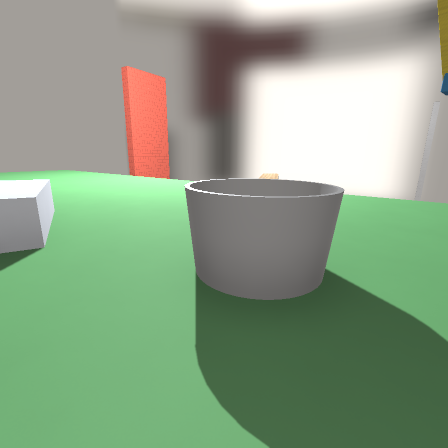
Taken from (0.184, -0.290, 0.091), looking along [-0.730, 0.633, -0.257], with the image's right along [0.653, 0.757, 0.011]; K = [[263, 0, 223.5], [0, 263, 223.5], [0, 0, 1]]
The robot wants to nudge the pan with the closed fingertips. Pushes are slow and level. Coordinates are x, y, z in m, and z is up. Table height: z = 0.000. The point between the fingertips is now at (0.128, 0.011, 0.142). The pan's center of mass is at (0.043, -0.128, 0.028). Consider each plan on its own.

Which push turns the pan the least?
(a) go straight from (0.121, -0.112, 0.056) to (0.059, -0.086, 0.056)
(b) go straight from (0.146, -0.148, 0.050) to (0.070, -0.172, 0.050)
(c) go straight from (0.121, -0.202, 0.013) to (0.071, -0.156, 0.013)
(c)

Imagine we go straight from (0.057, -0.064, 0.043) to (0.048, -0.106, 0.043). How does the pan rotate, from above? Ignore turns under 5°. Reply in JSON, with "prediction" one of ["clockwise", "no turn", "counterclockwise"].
{"prediction": "no turn"}

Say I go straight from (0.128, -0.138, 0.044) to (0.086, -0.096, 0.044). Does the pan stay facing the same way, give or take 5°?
No

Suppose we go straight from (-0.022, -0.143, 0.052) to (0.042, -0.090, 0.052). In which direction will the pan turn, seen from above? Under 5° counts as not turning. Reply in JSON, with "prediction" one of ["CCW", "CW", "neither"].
{"prediction": "CW"}

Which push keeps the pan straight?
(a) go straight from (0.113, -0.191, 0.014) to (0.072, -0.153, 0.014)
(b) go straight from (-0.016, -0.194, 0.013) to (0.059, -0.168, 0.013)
(a)
